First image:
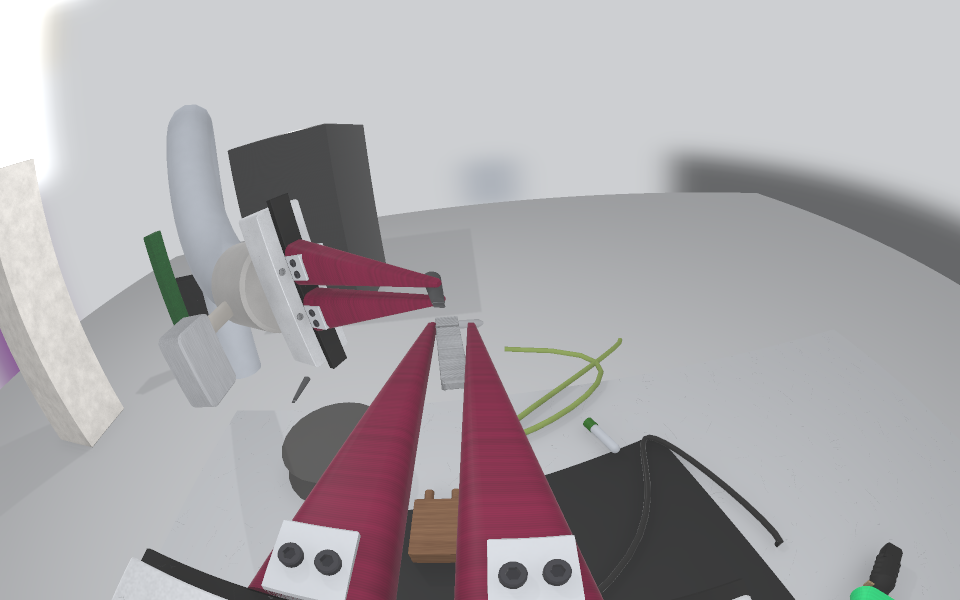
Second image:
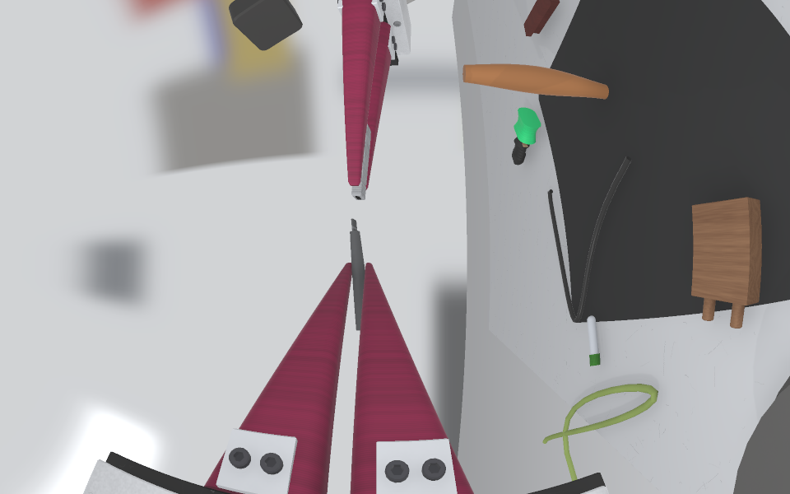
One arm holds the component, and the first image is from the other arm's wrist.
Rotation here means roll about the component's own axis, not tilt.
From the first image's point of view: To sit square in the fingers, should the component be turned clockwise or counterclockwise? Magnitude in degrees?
17.1° counterclockwise

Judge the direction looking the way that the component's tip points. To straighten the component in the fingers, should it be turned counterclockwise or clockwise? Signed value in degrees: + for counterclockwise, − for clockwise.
-17.1

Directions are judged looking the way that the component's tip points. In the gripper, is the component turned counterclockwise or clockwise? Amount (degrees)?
17.1° counterclockwise
